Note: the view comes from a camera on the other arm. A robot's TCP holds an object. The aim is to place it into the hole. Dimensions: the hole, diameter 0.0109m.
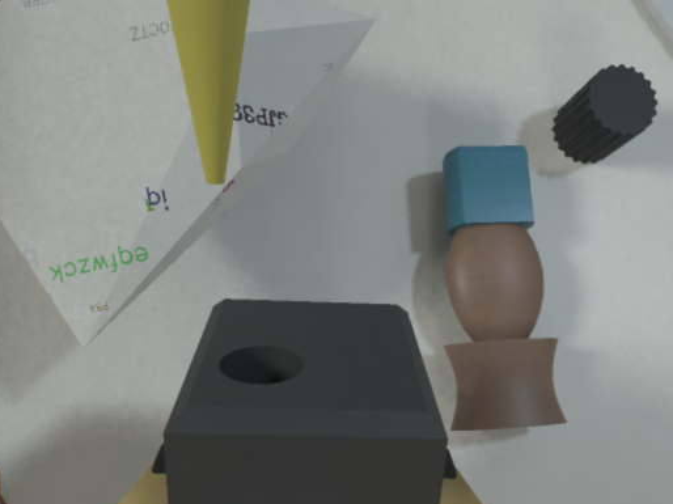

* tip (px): (215, 182)
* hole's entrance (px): (261, 364)
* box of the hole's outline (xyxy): [219, 346, 303, 384]
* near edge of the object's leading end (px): (215, 184)
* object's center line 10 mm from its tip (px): (211, 77)
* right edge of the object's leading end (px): (224, 182)
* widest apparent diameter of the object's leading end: 19 px
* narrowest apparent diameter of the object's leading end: 4 px
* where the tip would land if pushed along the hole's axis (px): (221, 401)
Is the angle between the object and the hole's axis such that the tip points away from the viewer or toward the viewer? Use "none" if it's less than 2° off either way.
none
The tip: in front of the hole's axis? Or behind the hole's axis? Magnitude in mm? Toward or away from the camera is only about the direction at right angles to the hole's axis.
9 mm in front
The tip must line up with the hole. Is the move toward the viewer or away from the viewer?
away
